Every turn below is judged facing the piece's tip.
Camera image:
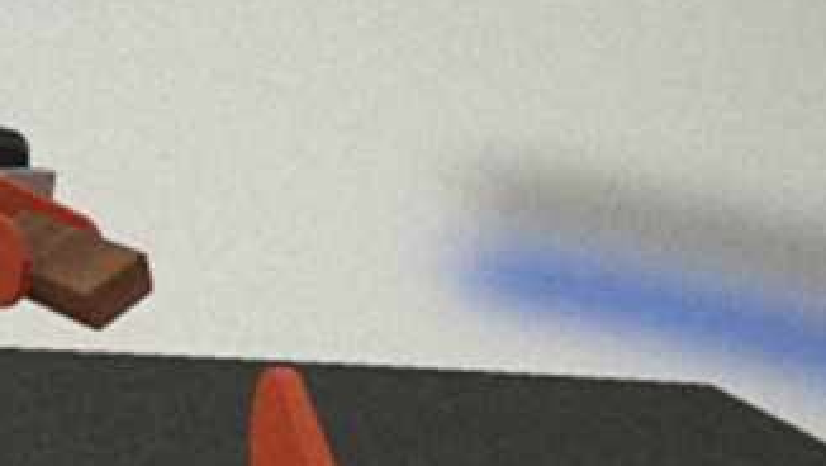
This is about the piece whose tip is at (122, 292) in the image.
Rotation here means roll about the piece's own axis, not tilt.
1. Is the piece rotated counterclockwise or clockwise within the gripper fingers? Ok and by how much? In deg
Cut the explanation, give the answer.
Counterclockwise, 27°
